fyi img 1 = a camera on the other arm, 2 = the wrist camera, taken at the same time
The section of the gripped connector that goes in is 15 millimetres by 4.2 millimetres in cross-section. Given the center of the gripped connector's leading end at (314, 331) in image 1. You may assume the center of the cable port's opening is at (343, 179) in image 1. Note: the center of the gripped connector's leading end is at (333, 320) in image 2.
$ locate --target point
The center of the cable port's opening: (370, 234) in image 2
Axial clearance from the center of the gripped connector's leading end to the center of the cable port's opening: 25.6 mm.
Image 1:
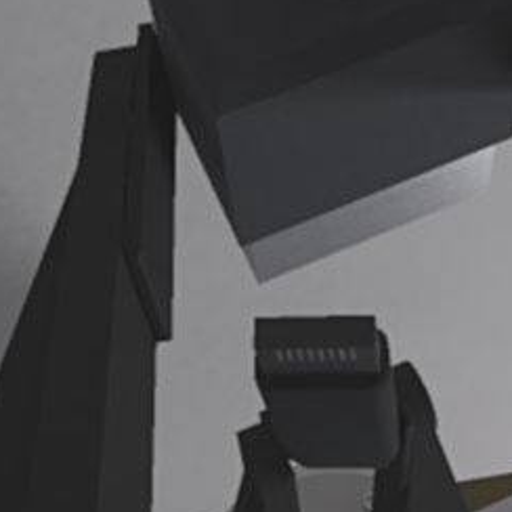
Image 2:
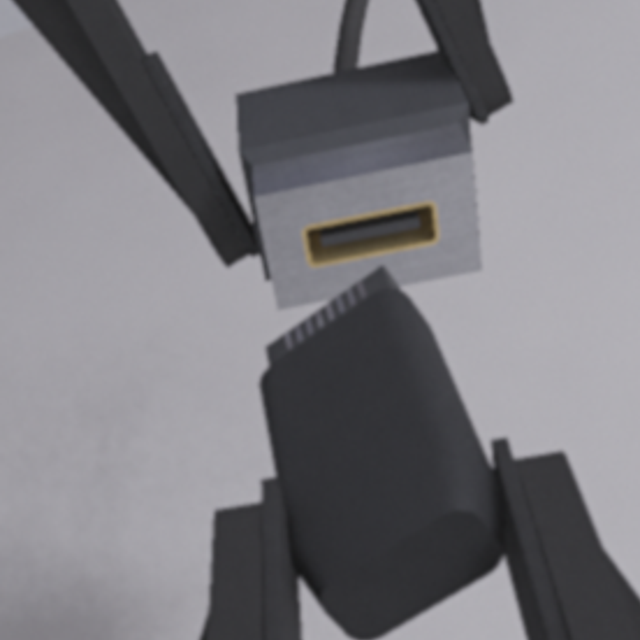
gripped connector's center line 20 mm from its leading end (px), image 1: (329, 390)
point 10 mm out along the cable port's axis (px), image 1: (344, 226)
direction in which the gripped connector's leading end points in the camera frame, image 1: [-0.17, -0.58, -0.80]
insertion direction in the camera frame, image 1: [-0.10, -0.60, -0.80]
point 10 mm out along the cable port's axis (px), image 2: (379, 272)
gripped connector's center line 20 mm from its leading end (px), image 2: (363, 420)
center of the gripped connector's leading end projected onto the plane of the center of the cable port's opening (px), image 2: (317, 216)
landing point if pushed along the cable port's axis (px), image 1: (305, 228)
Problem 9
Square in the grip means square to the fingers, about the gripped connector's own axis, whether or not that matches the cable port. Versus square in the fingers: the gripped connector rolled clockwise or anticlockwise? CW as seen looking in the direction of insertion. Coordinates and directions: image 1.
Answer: anticlockwise
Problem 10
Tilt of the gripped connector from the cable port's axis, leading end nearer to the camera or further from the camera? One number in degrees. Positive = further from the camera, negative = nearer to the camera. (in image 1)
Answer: -0.7
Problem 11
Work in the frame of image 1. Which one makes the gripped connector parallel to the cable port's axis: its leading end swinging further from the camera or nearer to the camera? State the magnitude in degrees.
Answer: 0.7 deg further
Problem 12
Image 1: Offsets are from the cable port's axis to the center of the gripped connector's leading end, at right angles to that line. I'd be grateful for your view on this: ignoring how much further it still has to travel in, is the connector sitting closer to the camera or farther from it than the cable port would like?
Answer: closer
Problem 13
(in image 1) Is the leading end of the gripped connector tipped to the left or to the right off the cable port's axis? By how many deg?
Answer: 3.8 deg left
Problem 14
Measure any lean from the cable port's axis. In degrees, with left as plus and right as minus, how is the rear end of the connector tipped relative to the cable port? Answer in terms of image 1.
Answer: -3.8°
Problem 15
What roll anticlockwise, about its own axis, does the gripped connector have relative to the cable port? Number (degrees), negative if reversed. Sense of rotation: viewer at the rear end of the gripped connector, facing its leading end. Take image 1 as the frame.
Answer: 24.7
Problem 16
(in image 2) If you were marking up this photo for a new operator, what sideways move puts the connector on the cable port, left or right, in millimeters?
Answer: Right, 5.9 mm
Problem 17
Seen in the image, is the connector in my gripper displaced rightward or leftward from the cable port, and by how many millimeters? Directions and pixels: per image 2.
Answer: Leftward, 5.9 mm
